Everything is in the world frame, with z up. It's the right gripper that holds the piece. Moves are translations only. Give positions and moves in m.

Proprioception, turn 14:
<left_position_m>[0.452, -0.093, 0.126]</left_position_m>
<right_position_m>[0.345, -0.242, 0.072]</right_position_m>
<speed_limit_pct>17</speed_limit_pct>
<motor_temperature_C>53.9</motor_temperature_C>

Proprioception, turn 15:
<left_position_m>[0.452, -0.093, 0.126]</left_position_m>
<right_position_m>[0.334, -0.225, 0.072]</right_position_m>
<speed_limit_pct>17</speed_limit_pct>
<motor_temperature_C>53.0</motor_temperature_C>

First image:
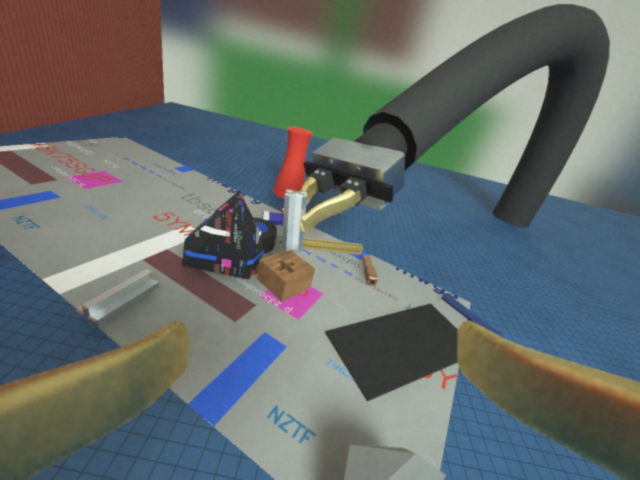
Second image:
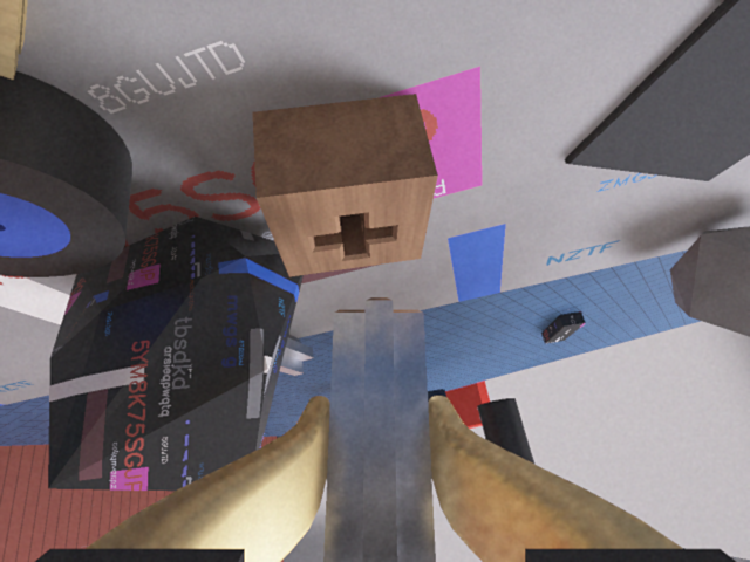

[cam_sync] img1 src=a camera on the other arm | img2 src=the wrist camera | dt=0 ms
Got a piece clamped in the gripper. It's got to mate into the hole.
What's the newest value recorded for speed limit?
17%
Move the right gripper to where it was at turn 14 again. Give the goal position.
[0.345, -0.242, 0.072]
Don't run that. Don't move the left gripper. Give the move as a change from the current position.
[0.000, 0.000, 0.000]
